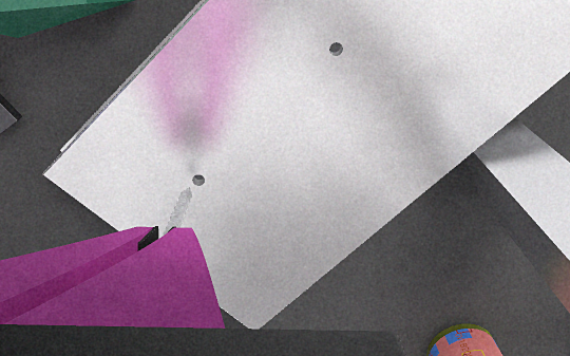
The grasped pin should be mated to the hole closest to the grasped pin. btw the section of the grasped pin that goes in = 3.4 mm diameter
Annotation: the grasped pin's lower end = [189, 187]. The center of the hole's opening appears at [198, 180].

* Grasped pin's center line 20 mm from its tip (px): [175, 221]
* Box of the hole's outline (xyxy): [192, 174, 204, 185]
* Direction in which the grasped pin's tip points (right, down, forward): [0.01, -0.43, 0.90]

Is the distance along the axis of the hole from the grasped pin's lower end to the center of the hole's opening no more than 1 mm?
No
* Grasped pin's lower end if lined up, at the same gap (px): [197, 186]
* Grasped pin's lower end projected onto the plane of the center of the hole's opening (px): [190, 181]

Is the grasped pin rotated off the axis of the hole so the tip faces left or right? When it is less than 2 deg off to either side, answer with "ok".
Right

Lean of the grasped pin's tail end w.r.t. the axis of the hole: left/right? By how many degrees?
Left, 5 deg
